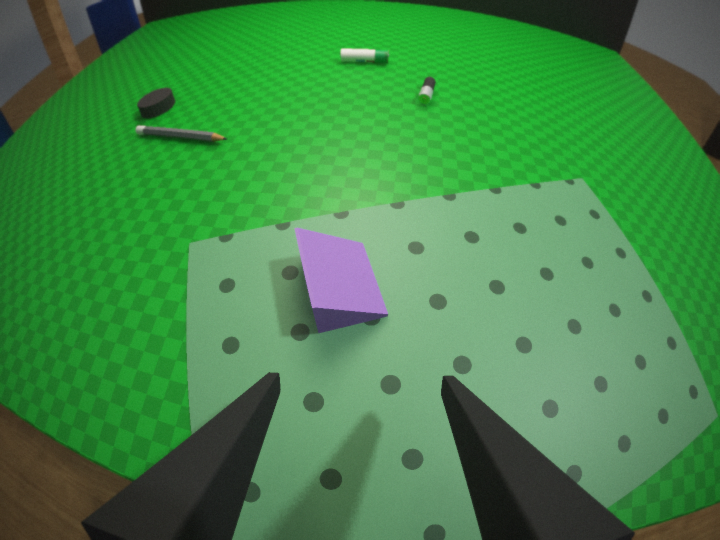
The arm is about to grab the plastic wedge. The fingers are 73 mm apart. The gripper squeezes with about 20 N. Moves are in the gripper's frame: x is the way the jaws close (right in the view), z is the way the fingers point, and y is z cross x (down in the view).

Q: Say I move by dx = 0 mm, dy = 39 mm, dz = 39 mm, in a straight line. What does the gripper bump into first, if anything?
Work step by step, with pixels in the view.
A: Path of the gripper's tip: [360, 385] to [360, 409]
Height above the table: 46 mm to -9 mm
After 45 mm, a finger hits the table at [429, 411].
Answer: The table
